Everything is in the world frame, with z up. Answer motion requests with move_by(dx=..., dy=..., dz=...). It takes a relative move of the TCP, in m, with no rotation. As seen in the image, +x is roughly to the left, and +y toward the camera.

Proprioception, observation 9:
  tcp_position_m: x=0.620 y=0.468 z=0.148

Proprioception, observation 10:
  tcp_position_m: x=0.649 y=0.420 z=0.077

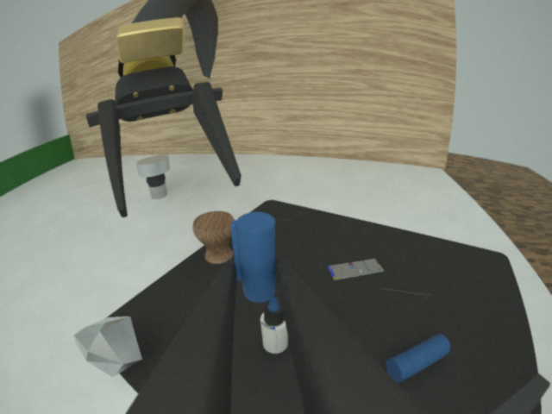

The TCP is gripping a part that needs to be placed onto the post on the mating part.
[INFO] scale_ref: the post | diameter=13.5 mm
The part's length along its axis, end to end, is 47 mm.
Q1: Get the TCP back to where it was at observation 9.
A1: move_by(dx=-0.029, dy=0.048, dz=0.071)
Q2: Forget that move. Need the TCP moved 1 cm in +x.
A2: move_by(dx=0.010, dy=0.000, dz=0.000)
